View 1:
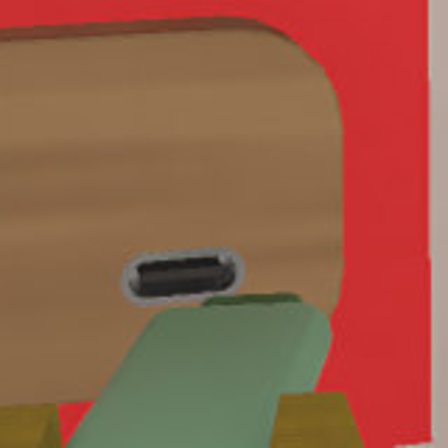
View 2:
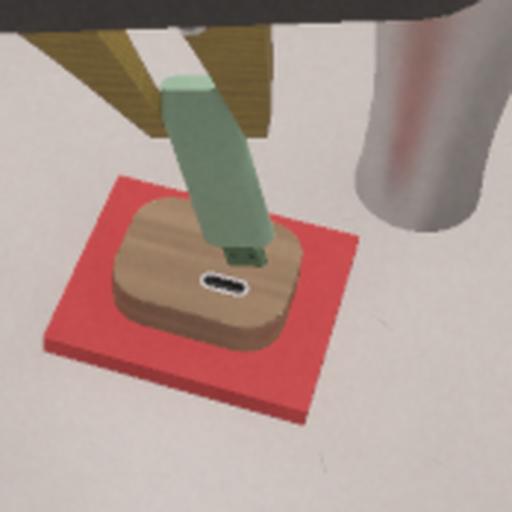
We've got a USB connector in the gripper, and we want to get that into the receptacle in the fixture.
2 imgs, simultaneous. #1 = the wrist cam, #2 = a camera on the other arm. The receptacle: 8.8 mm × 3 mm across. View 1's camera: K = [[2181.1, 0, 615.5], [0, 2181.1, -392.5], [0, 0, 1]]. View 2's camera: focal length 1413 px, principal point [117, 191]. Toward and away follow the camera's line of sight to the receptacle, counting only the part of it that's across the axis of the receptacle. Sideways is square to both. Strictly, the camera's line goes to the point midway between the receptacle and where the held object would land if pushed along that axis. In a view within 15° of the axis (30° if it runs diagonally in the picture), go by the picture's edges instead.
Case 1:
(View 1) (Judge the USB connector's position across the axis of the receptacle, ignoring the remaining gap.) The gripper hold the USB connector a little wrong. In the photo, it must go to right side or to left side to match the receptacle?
Left side
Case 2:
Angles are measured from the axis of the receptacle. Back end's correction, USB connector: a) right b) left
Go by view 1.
a
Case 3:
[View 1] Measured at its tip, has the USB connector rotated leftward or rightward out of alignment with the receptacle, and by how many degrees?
Rightward, 16°
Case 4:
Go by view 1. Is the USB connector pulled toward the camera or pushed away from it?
pushed
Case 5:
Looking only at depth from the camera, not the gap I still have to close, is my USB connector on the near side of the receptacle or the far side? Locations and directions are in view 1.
It's on the far side.
